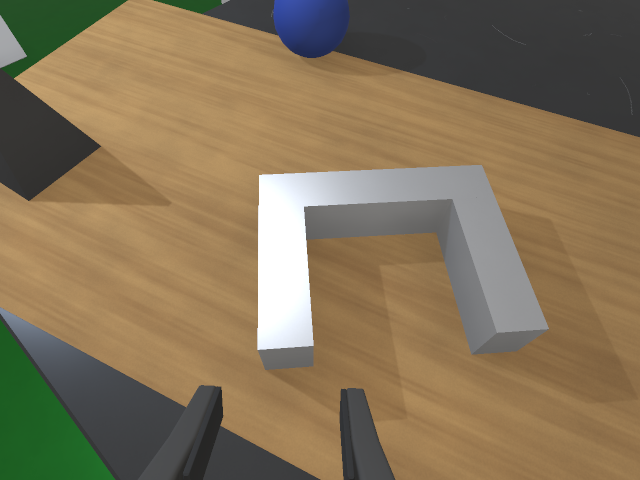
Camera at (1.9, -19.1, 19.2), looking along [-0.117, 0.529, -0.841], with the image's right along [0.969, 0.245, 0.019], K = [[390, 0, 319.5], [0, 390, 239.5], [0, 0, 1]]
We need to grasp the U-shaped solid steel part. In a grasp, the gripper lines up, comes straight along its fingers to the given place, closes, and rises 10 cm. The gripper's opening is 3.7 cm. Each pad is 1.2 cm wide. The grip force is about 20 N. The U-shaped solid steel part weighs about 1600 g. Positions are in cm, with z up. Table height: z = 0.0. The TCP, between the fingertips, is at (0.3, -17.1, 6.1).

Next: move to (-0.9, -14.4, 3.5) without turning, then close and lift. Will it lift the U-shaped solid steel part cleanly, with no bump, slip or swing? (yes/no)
no

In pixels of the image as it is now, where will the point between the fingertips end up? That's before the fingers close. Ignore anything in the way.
(276, 339)
